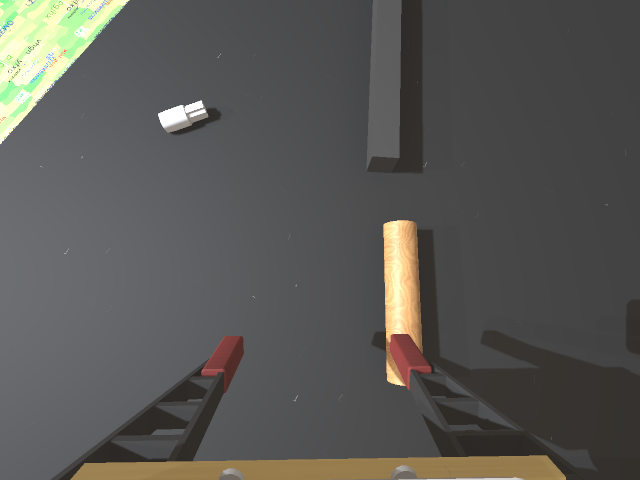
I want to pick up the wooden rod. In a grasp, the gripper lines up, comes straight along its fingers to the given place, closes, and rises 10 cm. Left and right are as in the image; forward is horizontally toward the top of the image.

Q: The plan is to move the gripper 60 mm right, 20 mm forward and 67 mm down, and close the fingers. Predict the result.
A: It's held firmly, and lifts cleanly.

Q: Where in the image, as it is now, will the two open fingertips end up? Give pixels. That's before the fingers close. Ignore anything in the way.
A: (355, 301) and (451, 300)

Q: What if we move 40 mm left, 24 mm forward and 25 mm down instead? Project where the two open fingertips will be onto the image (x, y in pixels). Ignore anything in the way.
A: (185, 293) and (305, 292)
